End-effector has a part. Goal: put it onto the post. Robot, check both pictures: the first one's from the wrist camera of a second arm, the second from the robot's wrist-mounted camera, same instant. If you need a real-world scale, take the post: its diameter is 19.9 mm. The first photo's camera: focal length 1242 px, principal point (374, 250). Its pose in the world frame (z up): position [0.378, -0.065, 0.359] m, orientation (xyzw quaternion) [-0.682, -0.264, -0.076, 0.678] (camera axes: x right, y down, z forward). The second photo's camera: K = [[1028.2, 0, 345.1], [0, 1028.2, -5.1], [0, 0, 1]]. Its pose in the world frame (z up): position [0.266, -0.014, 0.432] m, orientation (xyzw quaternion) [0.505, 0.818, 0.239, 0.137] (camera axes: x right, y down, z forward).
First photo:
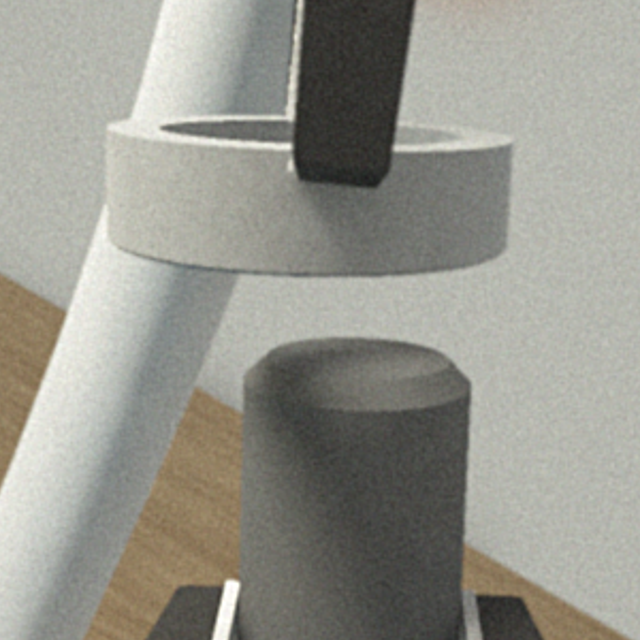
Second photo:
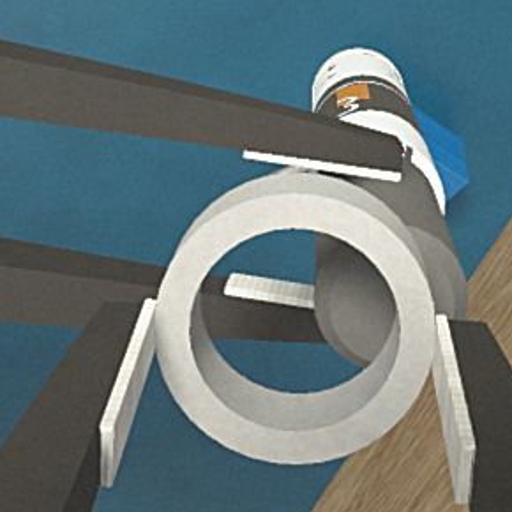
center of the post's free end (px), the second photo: (391, 305)
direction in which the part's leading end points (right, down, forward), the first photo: [-0.04, 0.98, 0.17]
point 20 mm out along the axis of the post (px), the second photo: (404, 381)
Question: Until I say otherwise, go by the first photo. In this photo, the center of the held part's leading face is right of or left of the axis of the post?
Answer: left
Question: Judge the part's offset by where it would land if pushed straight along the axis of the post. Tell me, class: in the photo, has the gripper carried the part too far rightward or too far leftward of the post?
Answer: It has carried it too far leftward.
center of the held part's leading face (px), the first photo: (308, 239)
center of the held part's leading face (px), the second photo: (298, 300)
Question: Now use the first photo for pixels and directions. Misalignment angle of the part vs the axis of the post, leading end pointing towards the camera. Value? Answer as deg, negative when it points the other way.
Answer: -1
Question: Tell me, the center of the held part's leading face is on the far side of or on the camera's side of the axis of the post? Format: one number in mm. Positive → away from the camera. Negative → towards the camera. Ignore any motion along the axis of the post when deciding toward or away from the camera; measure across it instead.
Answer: -12
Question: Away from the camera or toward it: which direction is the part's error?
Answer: Toward the camera.
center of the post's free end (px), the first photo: (358, 357)
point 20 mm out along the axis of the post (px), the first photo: (366, 126)
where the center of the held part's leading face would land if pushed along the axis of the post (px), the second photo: (300, 261)
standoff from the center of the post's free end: 12 mm
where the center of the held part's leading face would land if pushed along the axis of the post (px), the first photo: (304, 392)
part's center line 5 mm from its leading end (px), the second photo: (296, 318)
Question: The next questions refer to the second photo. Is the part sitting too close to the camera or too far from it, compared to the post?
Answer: Too close
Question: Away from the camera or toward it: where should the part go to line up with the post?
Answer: Away from it
